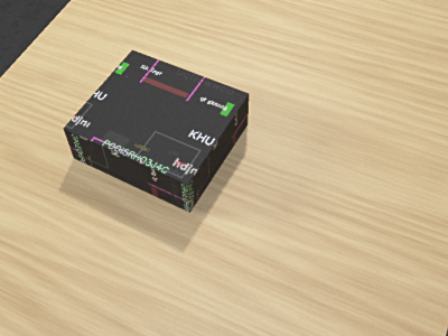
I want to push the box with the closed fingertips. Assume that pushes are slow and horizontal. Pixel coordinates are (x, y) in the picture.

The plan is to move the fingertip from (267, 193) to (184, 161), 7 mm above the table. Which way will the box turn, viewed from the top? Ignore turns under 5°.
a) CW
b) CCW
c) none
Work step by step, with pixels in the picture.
In the picture, it goes mostly left.
The center of mass is at (159, 126). Projected to the push's height, it's at (160, 133).
The push's line passes below the center of mass.
Pushing left, below the center of mass, turns it clockwise.
Answer: a
